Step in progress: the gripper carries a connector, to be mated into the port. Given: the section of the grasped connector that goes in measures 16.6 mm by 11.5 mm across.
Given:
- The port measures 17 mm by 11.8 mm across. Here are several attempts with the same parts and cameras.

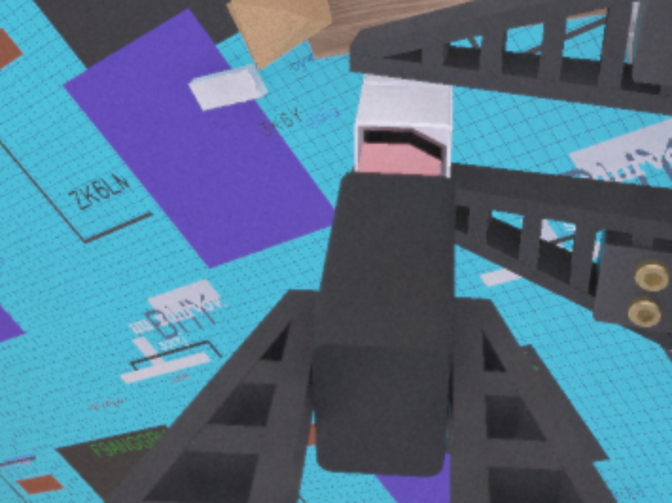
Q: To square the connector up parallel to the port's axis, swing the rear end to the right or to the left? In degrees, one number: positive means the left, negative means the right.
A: 0
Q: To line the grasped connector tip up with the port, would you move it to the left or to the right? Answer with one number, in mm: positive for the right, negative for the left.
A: 0.0

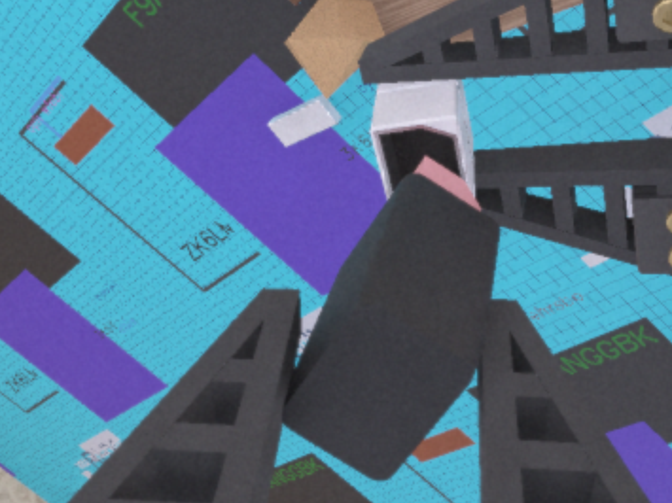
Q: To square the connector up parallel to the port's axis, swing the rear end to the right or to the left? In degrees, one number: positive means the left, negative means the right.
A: -7
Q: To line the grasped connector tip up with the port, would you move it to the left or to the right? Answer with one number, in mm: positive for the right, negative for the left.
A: -1.1

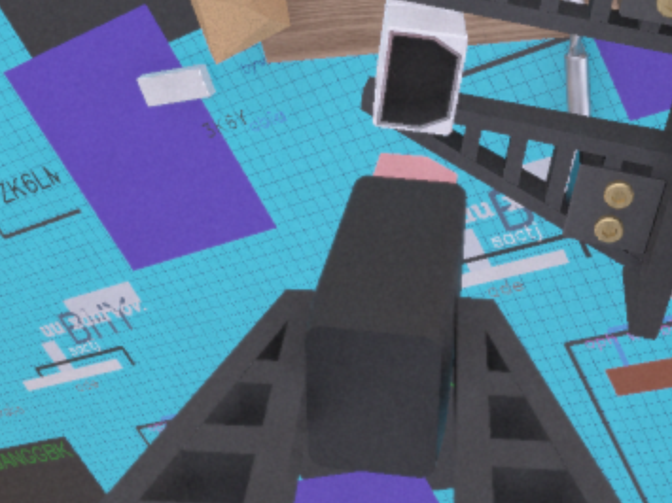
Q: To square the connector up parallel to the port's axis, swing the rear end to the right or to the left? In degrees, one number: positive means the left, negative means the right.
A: -8
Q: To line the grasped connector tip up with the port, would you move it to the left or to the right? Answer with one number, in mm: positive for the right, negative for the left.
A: 1.0

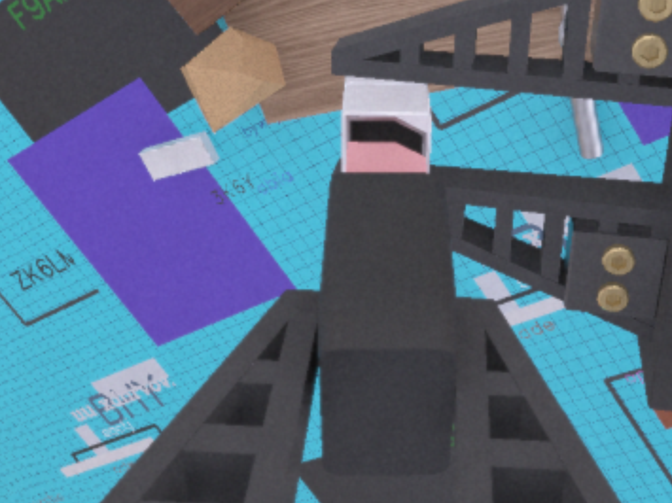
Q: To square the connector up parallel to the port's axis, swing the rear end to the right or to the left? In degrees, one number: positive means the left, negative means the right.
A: 0
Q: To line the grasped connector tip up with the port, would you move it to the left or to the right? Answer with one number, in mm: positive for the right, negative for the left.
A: -0.1
